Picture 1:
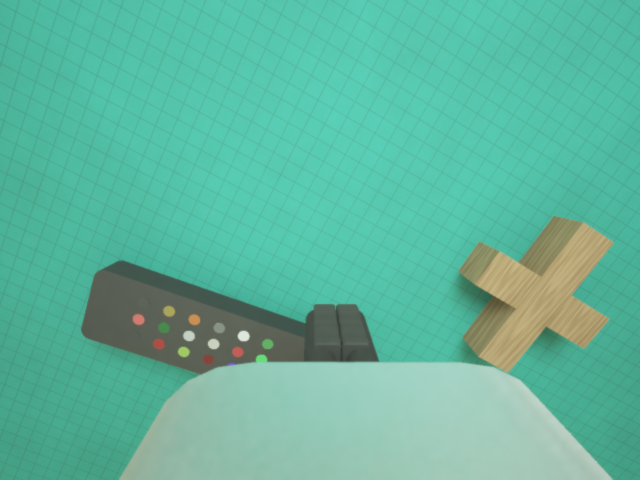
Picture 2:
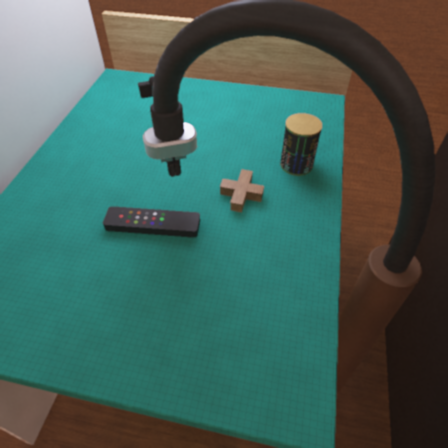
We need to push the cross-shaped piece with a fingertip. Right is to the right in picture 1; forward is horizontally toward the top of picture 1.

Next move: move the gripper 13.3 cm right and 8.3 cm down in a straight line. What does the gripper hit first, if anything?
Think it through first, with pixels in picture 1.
Path of the gripper's tip: [334, 331] to [522, 265]
Height above the table: 8.2 cm to -0.1 cm
After 11.1 cm, a finger hits the cross-shaped piece at [495, 296].
Answer: The cross-shaped piece
